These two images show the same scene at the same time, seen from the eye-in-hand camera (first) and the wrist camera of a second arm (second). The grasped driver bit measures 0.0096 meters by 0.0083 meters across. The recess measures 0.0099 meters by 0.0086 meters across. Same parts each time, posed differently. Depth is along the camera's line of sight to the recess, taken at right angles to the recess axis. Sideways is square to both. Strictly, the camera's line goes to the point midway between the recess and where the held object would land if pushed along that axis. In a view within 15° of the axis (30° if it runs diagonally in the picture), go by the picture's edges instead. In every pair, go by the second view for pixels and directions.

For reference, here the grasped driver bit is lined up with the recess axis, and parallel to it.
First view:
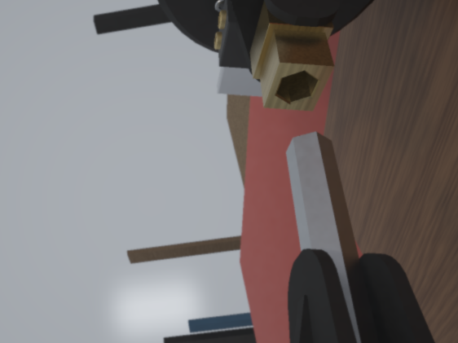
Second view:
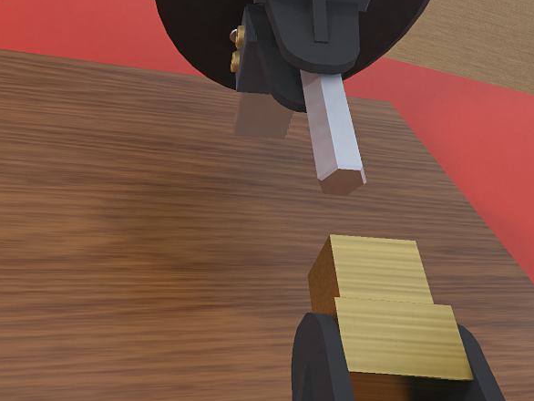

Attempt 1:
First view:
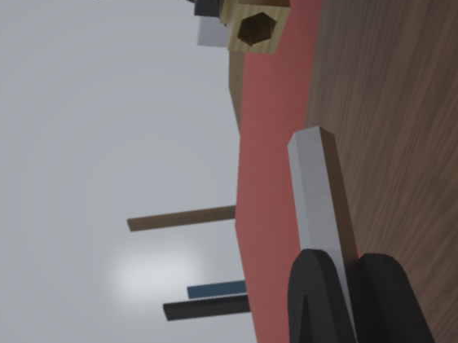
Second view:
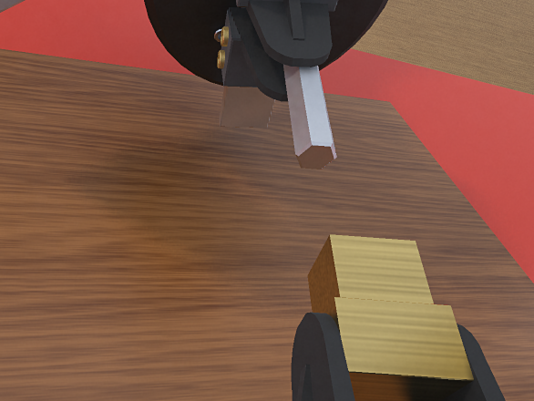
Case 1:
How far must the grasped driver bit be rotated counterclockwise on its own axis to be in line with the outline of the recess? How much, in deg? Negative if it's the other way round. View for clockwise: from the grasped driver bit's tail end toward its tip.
-0.2

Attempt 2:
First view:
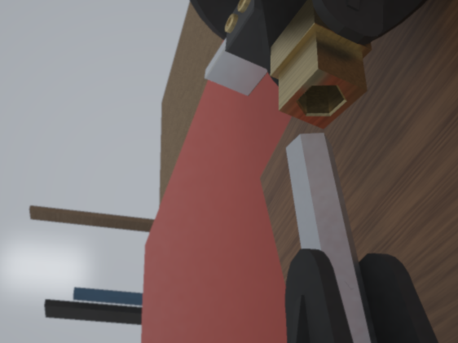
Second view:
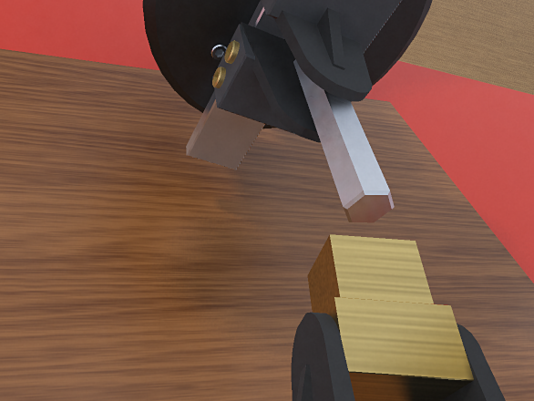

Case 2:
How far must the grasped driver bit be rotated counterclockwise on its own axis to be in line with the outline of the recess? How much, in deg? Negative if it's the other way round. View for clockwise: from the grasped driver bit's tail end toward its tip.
1.8

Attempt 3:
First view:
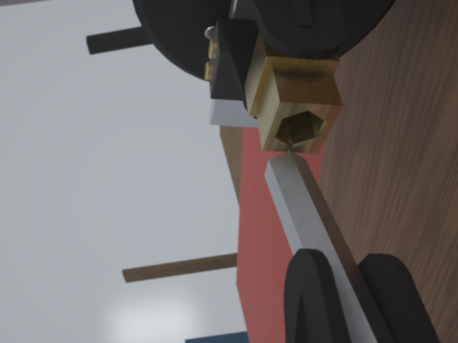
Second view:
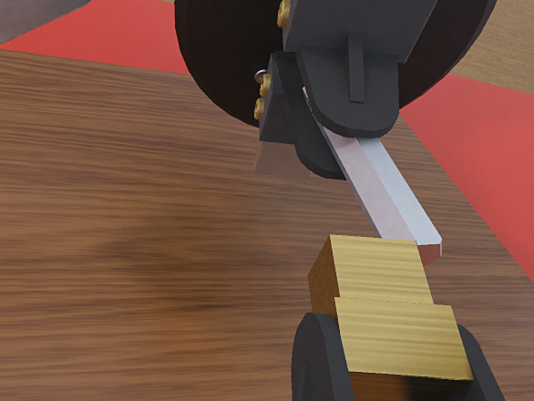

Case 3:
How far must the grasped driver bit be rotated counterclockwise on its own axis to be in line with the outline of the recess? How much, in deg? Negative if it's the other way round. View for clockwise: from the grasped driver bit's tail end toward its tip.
-1.9
